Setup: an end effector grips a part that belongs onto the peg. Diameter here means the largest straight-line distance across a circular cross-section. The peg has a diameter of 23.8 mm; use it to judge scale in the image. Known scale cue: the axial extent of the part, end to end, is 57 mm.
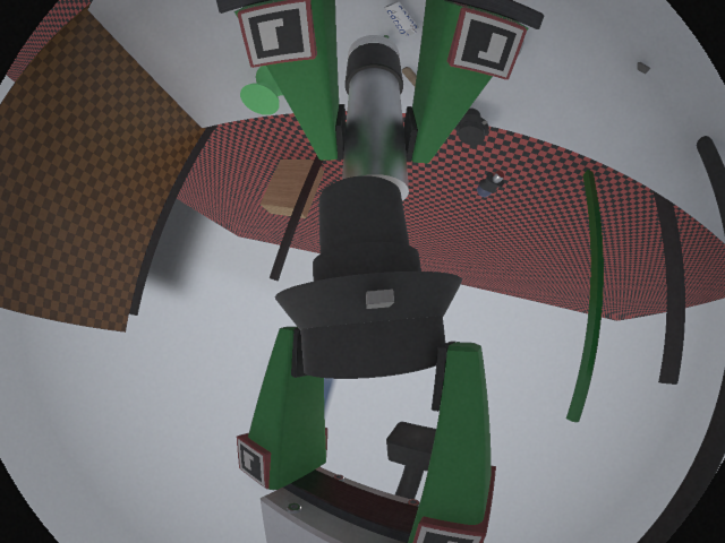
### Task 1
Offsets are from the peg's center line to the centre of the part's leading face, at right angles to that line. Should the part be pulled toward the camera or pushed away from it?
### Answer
pulled

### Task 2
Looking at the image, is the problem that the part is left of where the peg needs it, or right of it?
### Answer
It's left of it.

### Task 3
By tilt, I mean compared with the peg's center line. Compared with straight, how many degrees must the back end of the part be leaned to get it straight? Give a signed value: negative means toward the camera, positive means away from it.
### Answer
+3°

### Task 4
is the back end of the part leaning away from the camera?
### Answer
no

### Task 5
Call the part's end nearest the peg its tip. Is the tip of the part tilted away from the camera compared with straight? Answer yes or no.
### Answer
yes

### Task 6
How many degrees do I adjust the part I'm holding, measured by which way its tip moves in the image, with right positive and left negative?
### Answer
6°

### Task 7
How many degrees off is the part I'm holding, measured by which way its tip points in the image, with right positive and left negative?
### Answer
-6°
